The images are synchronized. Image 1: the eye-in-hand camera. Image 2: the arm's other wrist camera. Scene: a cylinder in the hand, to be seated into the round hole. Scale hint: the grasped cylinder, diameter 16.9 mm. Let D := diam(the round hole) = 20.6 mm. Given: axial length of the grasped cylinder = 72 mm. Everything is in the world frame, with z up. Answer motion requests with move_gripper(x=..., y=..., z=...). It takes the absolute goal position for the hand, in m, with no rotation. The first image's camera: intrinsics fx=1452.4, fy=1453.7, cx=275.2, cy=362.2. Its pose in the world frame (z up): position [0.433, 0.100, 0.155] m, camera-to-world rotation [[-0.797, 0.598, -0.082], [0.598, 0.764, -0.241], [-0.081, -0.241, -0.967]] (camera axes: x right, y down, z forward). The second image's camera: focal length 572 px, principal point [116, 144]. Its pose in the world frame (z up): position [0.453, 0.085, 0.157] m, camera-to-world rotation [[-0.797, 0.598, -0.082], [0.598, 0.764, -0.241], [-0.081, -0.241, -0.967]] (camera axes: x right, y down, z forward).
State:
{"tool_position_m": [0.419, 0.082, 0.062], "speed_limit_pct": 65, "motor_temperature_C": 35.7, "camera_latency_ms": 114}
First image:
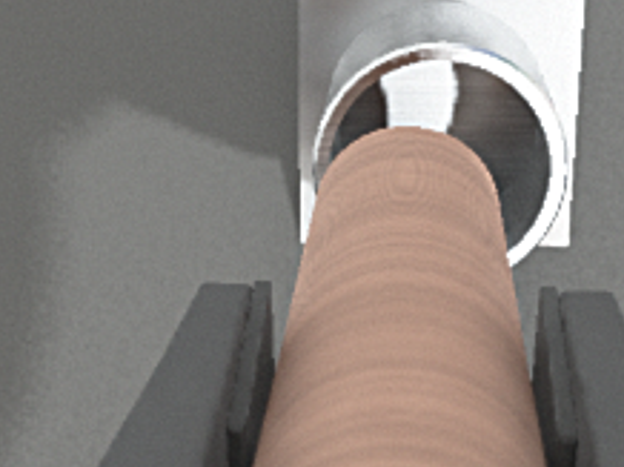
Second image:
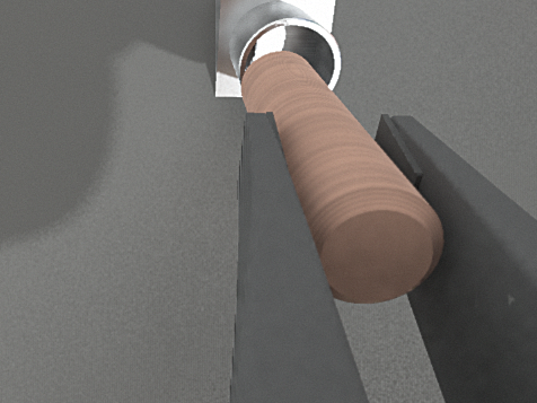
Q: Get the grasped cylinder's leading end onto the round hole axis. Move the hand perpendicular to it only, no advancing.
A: move_gripper(x=0.415, y=0.082, z=0.064)

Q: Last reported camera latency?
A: 114 ms
